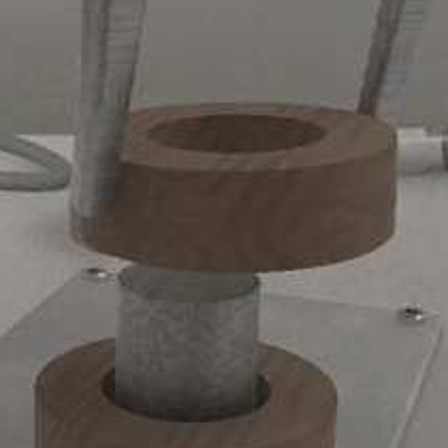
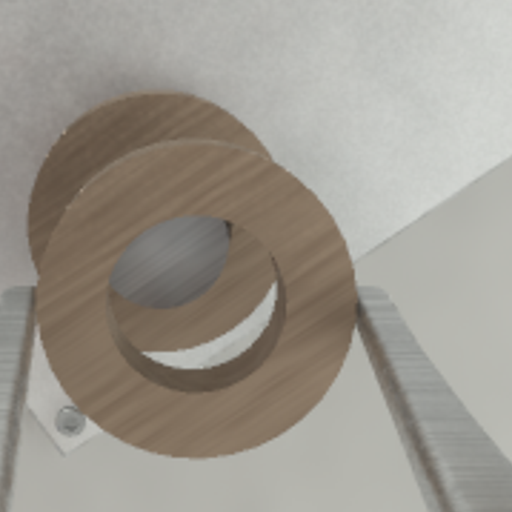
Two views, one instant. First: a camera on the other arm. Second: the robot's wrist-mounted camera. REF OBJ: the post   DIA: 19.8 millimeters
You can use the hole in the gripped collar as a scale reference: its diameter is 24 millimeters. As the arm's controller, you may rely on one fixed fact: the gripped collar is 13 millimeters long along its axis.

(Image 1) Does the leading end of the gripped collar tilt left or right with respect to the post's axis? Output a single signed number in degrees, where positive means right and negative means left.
+2
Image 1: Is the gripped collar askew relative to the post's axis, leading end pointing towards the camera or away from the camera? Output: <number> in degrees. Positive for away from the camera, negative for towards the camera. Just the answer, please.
-1
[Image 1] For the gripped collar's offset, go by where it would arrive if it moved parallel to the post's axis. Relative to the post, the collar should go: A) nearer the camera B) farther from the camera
B
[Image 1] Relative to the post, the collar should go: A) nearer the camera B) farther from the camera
B
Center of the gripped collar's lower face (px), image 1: x=236, y=225
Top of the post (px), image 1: x=188, y=278
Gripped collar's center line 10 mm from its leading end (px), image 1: x=235, y=153
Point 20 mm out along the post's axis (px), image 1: x=193, y=137
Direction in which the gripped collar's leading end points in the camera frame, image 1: [0.02, 0.97, 0.24]
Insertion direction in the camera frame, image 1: [-0.02, 0.97, 0.25]
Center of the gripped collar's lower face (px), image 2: x=192, y=287
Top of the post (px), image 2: x=162, y=244
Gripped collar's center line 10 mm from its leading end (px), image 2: x=195, y=301
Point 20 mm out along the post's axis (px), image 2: x=167, y=271
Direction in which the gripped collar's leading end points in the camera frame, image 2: [0.03, -0.18, 0.98]
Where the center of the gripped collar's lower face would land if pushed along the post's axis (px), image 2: x=189, y=275
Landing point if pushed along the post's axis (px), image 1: x=233, y=283
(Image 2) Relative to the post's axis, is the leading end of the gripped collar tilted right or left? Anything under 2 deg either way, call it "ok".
ok
